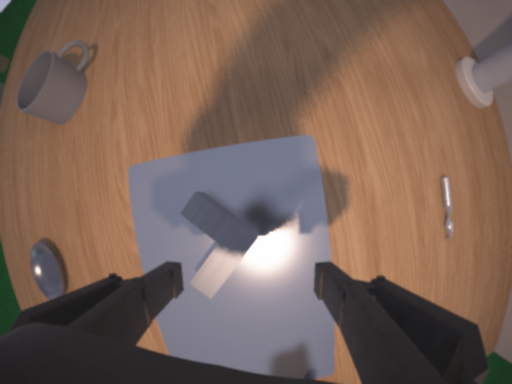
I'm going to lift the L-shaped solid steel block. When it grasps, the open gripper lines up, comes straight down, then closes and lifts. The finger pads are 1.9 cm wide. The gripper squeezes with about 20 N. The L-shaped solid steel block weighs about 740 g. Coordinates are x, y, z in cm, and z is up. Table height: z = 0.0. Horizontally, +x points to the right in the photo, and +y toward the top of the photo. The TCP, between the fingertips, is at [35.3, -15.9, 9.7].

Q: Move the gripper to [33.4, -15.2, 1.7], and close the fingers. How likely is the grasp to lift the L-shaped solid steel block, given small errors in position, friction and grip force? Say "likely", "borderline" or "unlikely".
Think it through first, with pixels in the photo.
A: Open fingertips: [191, 240] and [276, 240]
Their height above the table: 1.7 cm
Way in: clear.
The fingers overlap it by 1.3 cm from their tips.
Width at the pads: 4.8 cm
Once gripped, the pads press on it about 20° from head-on.
Weight: about 740 g
Center of mass: [219, 242], 1.4 cm horizontally from the middle of where it's gripped
The pads can hold that.
Answer: likely

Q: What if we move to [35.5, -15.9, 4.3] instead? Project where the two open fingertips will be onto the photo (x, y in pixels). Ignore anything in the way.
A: [205, 255] and [301, 254]

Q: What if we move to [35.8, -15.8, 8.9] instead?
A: [192, 271] and [318, 270]
